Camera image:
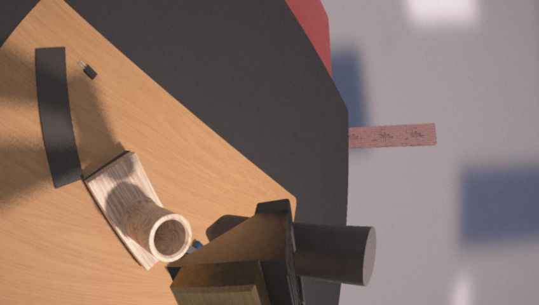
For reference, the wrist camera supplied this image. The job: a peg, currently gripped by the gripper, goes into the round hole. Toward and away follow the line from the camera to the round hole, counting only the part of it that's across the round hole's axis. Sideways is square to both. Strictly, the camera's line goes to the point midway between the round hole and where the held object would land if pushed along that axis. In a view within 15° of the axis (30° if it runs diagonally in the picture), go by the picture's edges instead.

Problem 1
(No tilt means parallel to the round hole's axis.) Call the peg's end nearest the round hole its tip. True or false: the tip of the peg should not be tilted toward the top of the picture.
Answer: False
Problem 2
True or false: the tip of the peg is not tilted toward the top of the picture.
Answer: True
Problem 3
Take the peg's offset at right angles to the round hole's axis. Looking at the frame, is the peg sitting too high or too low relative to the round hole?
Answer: Too high
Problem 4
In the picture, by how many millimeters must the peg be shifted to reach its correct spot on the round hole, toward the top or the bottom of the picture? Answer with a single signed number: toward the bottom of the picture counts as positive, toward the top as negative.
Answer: +14.7 mm
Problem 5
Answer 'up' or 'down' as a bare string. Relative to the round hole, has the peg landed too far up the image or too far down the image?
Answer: up
